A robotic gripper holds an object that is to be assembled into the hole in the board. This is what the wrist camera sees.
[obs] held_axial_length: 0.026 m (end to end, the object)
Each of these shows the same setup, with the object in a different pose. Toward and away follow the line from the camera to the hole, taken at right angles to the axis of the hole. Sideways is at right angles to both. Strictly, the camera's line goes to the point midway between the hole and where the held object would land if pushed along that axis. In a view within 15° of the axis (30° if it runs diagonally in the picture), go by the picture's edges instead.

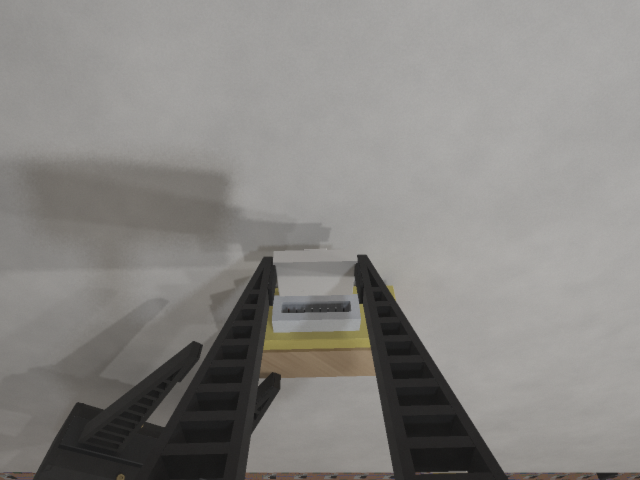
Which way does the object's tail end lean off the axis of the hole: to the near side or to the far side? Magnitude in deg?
0°

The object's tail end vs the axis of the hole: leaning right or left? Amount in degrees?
0°

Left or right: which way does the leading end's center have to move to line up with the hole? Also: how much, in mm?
0.0 mm
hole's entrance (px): (316, 306)
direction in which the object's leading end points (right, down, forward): [0.00, 0.71, 0.71]

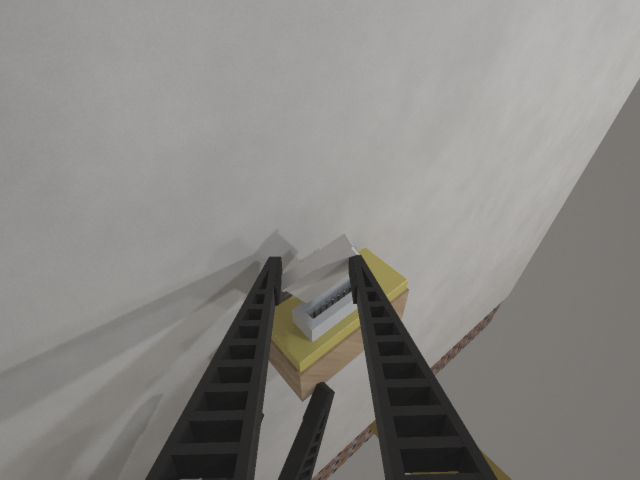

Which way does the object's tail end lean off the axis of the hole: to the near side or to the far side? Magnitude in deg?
21° to the near side

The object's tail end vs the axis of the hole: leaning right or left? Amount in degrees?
21° left

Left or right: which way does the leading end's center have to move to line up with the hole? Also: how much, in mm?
1.6 mm right
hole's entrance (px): (335, 295)
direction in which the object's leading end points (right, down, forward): [0.38, 0.40, 0.84]

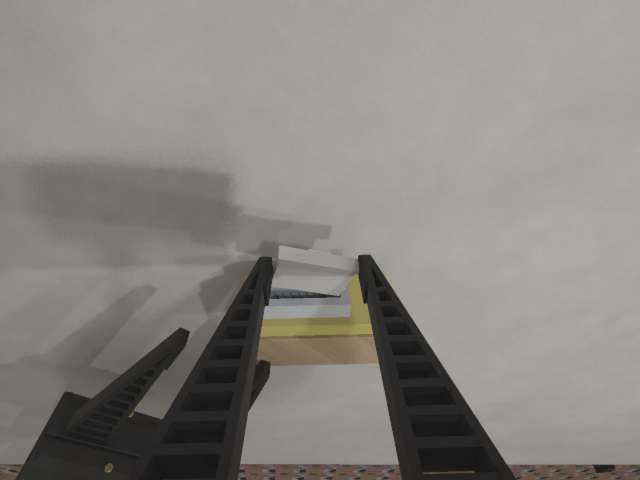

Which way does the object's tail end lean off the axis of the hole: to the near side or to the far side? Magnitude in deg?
10° to the near side

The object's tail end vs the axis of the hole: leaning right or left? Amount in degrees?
17° right

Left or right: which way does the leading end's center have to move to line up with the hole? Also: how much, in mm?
0.0 mm
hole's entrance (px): (305, 292)
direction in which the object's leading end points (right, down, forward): [-0.30, 0.56, 0.77]

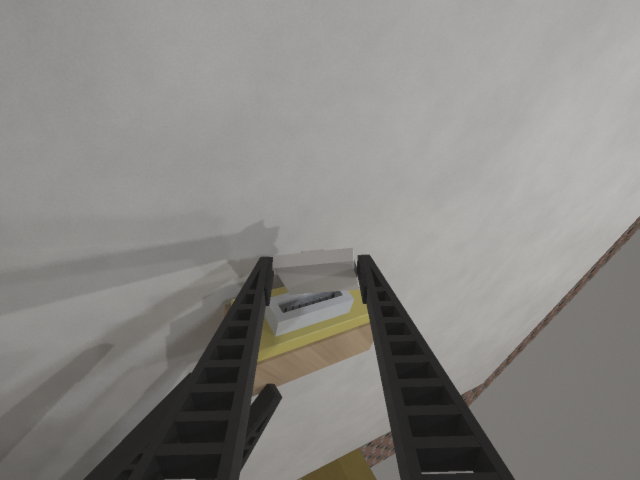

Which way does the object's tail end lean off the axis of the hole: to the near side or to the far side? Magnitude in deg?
19° to the near side

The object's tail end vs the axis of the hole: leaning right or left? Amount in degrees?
22° left

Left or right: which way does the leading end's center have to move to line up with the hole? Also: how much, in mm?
4.8 mm left
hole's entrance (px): (311, 299)
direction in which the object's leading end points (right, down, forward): [0.24, 0.60, 0.77]

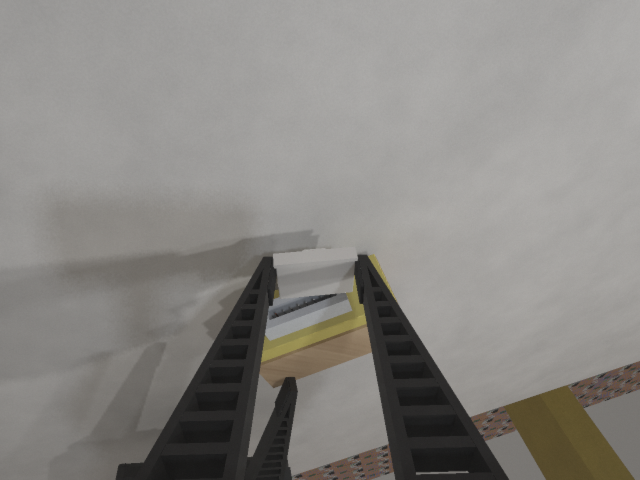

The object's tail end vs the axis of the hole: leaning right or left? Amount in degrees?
15° right

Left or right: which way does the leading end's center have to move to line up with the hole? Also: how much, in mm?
9.2 mm left
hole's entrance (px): (301, 302)
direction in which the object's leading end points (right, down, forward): [0.00, 0.71, 0.71]

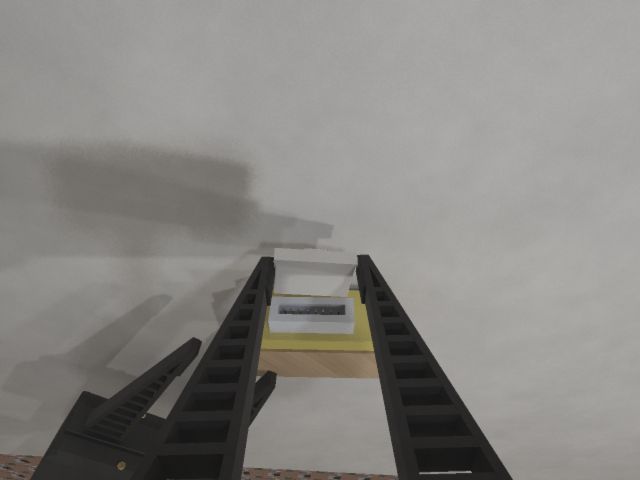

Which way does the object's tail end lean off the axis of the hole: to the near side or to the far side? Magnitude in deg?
1° to the near side

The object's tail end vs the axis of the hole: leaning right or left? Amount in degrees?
7° right

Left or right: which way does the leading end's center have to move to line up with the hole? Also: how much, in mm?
0.2 mm right
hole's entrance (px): (311, 309)
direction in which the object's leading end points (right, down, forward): [-0.12, 0.69, 0.71]

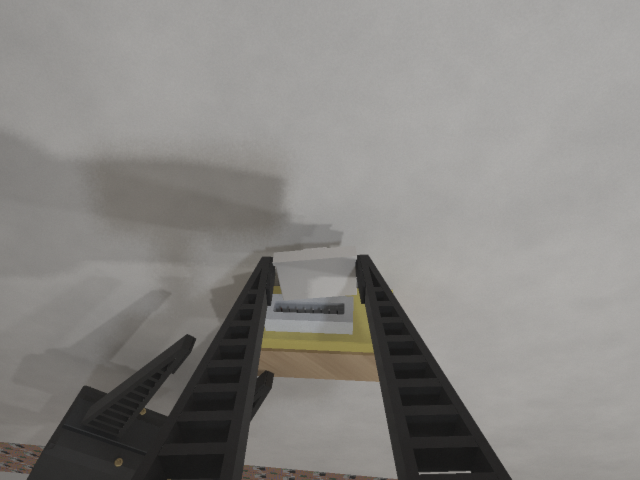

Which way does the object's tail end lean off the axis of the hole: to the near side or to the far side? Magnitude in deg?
7° to the far side

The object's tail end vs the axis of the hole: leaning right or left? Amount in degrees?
3° left

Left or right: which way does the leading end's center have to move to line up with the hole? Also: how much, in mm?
6.1 mm left
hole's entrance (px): (308, 307)
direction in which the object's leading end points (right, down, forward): [0.10, 0.78, 0.62]

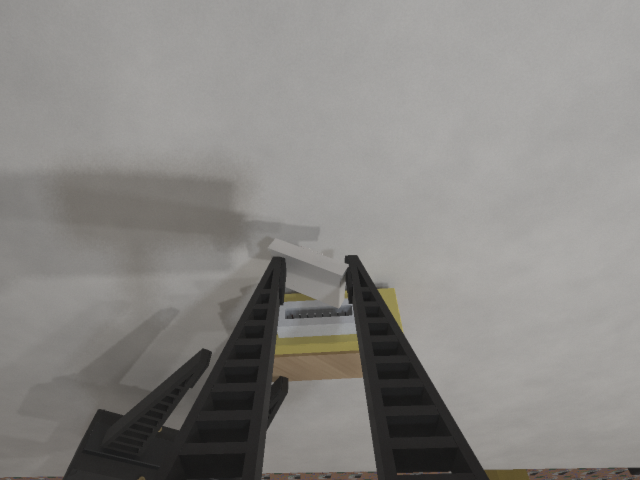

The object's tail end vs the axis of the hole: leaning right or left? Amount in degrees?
3° right

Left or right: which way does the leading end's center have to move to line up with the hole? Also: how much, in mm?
3.7 mm right
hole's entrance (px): (318, 312)
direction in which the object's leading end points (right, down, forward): [0.00, 0.71, 0.71]
